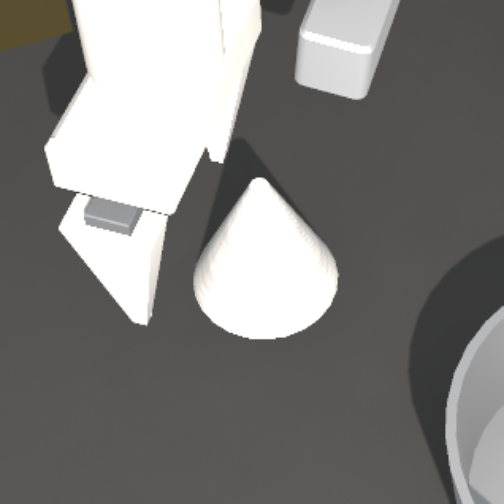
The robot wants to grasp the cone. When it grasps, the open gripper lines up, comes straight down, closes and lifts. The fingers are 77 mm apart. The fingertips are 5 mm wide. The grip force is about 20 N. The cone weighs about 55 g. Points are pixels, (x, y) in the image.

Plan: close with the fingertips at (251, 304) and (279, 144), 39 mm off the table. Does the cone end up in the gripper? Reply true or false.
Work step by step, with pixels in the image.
Way in: clear.
The fingers overlap it by 22 mm from their tips.
Width at the pads: 24 mm
Once gripped, the pads press on it about 25° from head-on.
Weight: about 55 g
Center of mass: (264, 253), 2 mm horizontally from the middle of where it's gripped
The pads can hold that.
Answer: true
